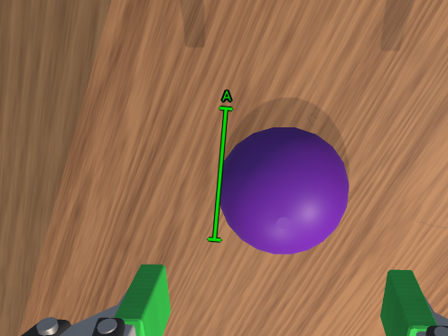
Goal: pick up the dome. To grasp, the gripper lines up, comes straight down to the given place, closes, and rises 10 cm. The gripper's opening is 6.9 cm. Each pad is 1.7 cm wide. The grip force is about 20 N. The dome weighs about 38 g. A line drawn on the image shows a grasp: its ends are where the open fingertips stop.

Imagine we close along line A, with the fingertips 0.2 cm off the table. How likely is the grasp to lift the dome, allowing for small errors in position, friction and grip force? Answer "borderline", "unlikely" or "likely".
unlikely
